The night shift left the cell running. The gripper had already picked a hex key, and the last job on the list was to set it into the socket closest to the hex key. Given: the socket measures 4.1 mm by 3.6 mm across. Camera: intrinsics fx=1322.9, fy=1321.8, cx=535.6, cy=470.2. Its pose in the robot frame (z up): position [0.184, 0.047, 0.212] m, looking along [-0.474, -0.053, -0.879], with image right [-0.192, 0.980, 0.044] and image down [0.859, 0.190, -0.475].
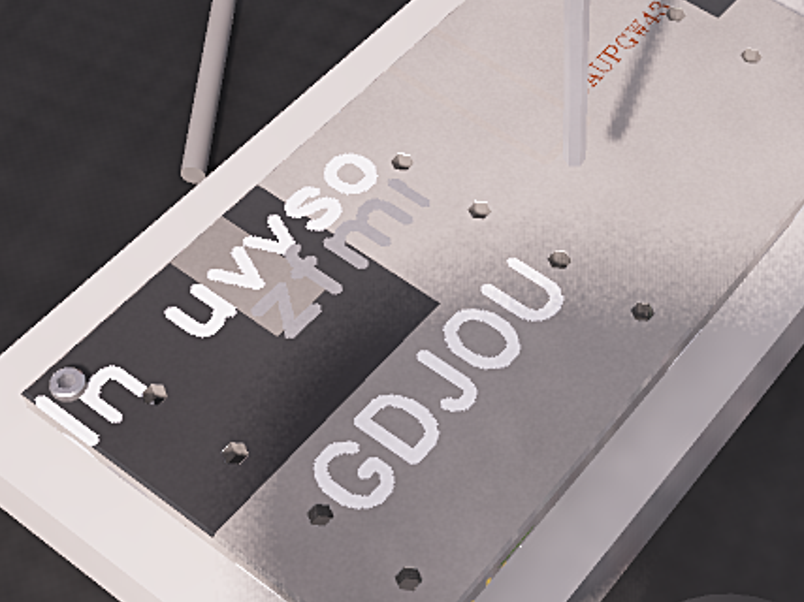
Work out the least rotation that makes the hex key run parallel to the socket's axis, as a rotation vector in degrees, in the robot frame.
[-3, -4, 0]
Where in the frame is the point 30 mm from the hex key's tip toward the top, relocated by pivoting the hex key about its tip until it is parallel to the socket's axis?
x=589, y=10
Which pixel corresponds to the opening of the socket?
x=559, y=259
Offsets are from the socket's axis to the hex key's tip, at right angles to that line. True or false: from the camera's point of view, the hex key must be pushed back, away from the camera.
False
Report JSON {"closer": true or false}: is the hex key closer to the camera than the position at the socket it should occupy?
{"closer": false}
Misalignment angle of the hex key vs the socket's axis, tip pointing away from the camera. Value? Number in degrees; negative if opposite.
+4
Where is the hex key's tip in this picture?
x=574, y=159
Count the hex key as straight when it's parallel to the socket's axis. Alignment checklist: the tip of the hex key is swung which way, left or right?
right
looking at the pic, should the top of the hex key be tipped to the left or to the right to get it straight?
right
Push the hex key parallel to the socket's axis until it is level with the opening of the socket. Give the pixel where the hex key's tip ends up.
x=564, y=254
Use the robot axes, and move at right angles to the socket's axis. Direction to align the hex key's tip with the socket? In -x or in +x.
+x
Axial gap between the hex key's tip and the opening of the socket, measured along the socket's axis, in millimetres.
24.2 mm
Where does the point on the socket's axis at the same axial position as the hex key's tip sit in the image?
x=568, y=164
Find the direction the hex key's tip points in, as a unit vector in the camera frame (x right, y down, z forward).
[0.02, 0.42, 0.91]
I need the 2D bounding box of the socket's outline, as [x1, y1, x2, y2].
[548, 251, 570, 268]
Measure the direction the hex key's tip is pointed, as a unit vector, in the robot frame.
[-0.08, 0.05, -1.00]
